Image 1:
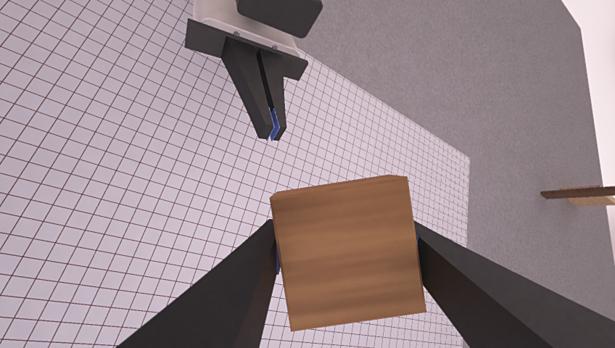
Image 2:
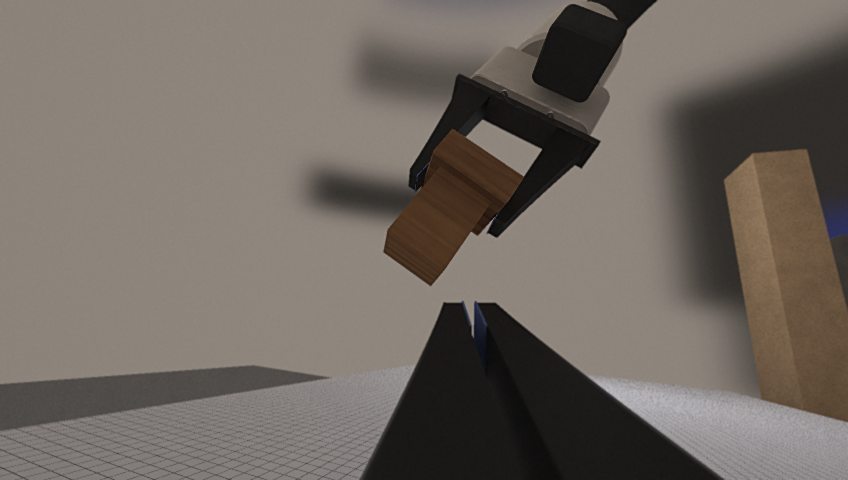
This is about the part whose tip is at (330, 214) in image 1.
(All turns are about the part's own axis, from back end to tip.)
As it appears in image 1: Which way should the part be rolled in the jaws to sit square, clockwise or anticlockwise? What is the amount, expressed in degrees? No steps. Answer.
8.9 degrees clockwise
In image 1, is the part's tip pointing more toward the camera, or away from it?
away
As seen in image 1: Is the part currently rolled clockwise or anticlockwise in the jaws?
anticlockwise
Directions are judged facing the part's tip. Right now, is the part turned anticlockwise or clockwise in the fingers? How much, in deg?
8.9 degrees clockwise
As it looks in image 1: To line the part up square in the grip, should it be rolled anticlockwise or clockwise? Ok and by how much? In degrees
8.9 degrees clockwise
